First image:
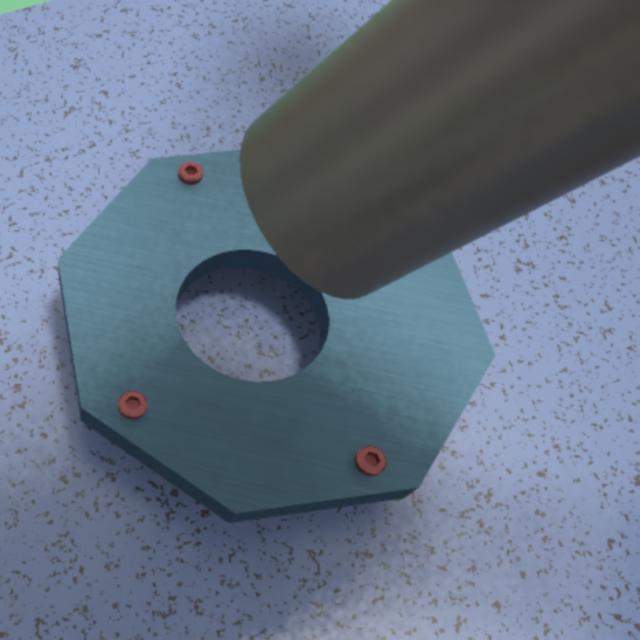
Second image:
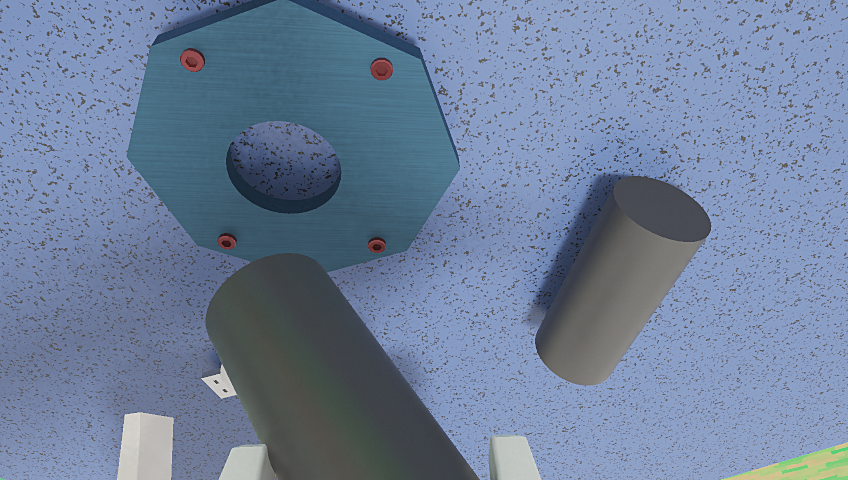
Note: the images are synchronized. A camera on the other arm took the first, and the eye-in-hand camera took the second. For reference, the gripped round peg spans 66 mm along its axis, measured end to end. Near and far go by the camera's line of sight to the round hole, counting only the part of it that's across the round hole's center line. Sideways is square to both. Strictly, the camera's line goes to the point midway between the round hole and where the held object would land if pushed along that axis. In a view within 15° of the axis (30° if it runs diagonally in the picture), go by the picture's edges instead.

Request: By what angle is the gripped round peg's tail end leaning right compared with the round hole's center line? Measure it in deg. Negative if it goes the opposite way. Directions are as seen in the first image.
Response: +29
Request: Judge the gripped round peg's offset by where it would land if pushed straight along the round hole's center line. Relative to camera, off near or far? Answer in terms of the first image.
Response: Near
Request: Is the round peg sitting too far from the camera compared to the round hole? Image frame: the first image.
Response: No
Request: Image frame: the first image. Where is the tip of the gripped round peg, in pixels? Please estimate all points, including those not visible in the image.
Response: (318,203)
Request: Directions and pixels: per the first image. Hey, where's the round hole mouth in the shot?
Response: (252,312)
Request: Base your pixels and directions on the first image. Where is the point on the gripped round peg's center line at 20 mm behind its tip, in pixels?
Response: (450,114)
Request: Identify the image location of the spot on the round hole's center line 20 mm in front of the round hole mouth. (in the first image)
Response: (278,248)
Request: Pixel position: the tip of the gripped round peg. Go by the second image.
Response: (270,305)
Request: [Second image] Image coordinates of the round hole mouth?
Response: (284,170)
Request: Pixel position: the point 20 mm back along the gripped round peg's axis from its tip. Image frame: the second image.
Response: (308,368)
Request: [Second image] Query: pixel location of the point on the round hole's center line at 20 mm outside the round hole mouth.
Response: (273,219)
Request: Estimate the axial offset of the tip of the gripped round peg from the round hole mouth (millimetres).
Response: 40.2
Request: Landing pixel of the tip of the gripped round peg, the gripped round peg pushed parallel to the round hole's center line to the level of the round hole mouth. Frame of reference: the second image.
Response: (292,193)
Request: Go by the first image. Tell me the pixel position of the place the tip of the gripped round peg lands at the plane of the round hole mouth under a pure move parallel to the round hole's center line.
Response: (253,348)
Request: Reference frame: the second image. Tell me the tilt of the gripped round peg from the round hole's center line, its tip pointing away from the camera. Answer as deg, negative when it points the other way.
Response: +11
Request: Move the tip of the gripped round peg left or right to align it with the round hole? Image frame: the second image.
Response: Left
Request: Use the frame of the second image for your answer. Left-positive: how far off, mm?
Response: -3.2 mm
